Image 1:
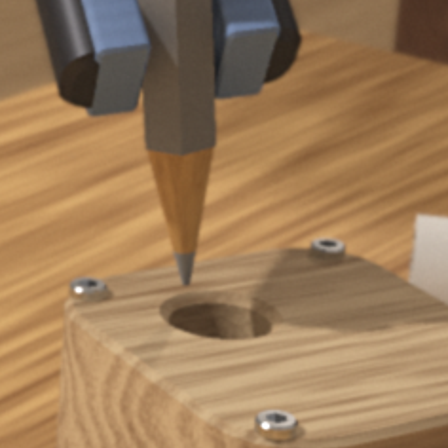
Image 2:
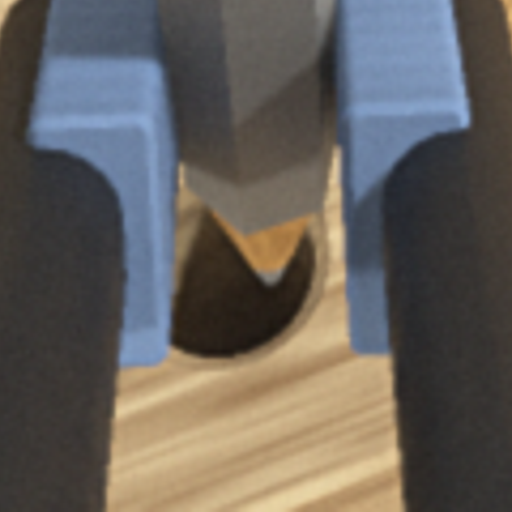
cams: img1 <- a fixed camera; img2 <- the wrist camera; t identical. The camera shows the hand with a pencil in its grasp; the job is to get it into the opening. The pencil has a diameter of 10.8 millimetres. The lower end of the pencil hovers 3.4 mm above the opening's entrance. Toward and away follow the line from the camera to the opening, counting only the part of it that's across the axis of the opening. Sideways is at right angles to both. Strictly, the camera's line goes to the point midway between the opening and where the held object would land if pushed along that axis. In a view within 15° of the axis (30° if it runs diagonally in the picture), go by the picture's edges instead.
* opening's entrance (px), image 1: (220, 314)
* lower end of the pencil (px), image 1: (186, 284)
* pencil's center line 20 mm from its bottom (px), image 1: (180, 146)
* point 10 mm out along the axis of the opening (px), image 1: (226, 245)
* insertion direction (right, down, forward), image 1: [-0.05, 0.94, 0.33]
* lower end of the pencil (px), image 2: (270, 277)
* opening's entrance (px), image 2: (219, 258)
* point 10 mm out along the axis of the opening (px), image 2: (196, 209)
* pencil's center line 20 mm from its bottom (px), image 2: (261, 164)
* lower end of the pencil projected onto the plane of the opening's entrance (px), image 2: (277, 292)
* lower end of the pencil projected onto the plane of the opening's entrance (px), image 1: (184, 307)

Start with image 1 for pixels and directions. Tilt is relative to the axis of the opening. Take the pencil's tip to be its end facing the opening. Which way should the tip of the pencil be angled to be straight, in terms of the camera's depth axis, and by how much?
Toward the camera, 3°

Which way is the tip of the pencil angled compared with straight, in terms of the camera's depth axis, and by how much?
Away from the camera, 3°

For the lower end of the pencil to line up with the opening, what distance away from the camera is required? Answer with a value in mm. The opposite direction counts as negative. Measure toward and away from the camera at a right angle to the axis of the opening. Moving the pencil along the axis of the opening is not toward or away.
-1.5

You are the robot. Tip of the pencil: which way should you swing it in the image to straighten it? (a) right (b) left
b

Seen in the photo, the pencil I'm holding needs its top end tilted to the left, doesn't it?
No

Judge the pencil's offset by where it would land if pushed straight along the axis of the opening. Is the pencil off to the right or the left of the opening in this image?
The left

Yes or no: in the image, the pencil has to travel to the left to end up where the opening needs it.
No
